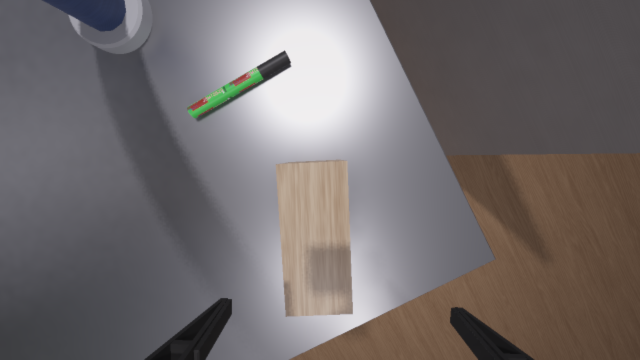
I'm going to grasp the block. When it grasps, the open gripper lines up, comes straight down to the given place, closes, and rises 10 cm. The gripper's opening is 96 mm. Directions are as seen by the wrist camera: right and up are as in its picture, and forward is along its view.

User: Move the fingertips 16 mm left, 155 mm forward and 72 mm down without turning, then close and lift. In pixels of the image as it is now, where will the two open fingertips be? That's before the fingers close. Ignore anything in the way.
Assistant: (269, 298) and (358, 302)

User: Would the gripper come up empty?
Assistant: Yes.

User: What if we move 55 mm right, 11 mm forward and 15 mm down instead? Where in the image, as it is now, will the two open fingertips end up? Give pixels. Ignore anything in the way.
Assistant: (352, 324) and (549, 332)

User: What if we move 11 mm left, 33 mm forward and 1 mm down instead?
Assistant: (234, 278) and (400, 284)

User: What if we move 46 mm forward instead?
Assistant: (258, 268) and (410, 274)

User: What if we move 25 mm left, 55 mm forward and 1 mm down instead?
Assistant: (225, 264) and (369, 270)

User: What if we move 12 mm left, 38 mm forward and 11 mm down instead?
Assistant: (234, 292) and (395, 298)

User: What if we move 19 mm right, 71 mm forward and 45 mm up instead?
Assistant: (293, 194) and (424, 199)

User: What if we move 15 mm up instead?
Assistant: (232, 272) and (449, 280)
